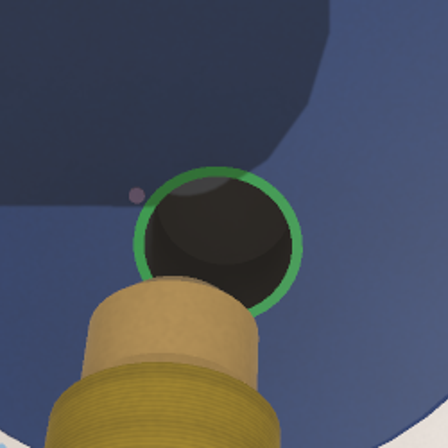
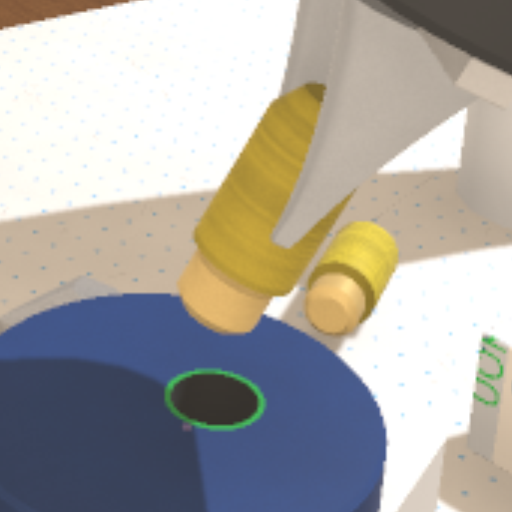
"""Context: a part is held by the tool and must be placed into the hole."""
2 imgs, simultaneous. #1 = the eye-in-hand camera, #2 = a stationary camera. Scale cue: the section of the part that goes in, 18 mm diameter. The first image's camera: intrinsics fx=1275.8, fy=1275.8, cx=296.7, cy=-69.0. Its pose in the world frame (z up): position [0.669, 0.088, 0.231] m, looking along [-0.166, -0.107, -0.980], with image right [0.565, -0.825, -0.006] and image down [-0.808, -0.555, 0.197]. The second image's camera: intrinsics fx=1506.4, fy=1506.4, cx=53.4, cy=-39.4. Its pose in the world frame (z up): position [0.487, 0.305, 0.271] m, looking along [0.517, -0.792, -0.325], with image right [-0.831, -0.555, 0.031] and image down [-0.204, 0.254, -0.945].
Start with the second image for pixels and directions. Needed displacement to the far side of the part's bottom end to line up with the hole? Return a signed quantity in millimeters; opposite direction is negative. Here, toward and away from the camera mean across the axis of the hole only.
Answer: 3.4

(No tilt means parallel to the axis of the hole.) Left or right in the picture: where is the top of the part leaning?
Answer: Right

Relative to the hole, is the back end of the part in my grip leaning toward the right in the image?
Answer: Yes

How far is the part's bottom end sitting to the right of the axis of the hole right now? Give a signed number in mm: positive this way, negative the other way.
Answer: -2.4

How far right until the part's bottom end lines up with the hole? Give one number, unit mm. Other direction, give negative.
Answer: 2.4

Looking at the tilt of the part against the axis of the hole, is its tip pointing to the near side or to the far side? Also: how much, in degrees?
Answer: 4 degrees to the near side

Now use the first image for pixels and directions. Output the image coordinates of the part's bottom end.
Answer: (175, 313)

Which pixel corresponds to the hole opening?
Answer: (218, 246)

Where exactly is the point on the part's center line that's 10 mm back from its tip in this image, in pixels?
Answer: (168, 395)

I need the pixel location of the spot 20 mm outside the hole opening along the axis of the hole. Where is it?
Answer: (205, 325)

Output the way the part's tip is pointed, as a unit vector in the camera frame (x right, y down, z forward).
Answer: [0.00, -0.60, 0.80]

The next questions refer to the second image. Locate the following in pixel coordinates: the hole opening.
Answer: (214, 398)

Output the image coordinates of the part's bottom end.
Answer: (209, 313)

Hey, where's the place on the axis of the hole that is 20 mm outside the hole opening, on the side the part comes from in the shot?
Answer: (220, 316)

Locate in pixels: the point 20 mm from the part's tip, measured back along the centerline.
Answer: (257, 236)

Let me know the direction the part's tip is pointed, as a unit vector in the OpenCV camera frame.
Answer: [-0.45, 0.85, 0.28]

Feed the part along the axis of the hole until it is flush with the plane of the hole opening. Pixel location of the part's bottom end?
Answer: (202, 407)

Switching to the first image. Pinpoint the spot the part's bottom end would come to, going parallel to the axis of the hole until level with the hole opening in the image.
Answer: (193, 224)

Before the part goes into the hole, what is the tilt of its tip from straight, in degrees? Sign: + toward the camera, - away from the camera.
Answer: +25°

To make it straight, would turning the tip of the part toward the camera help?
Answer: No

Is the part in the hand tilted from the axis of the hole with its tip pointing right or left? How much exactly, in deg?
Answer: 5 degrees left

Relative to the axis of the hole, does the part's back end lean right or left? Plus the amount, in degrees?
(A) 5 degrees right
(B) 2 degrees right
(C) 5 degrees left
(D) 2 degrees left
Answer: A

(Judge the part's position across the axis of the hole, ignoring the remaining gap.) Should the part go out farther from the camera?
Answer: Yes

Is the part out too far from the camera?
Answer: No
